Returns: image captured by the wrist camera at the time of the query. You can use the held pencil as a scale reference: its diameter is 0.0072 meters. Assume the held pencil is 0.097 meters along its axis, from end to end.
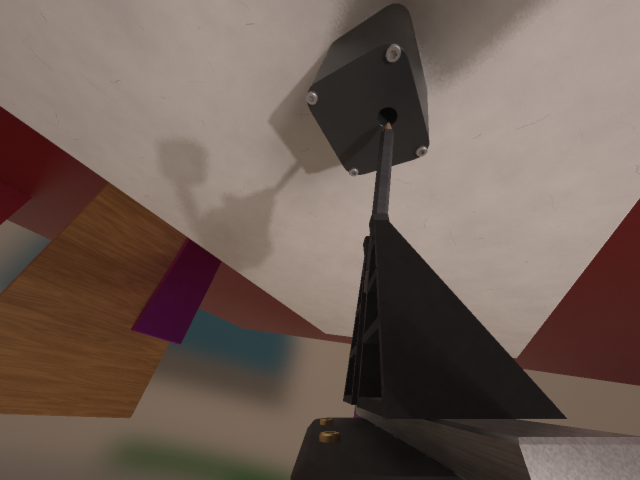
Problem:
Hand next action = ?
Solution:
Swing the held pencil's tail end 9.1° toward the camera, pivoting on its leading end. Then guide it straight in.
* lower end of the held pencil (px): [388, 121]
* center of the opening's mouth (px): [387, 117]
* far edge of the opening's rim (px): [385, 126]
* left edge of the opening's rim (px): [377, 117]
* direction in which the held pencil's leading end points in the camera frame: [0.18, -0.90, 0.39]
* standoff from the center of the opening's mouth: 4 mm
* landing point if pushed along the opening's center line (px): [388, 118]
